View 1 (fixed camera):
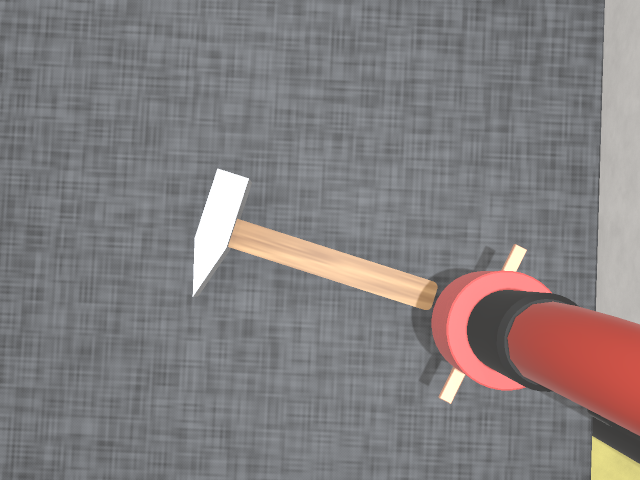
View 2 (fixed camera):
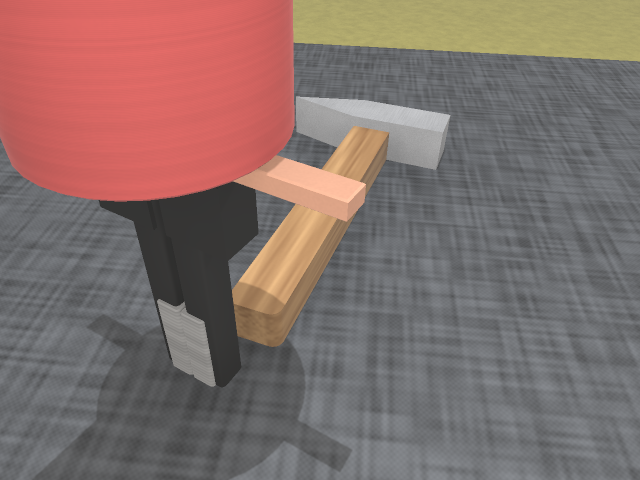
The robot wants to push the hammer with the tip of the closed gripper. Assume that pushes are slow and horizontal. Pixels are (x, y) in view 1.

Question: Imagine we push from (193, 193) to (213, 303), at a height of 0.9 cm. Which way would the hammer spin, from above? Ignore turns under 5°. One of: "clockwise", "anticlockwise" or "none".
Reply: anticlockwise
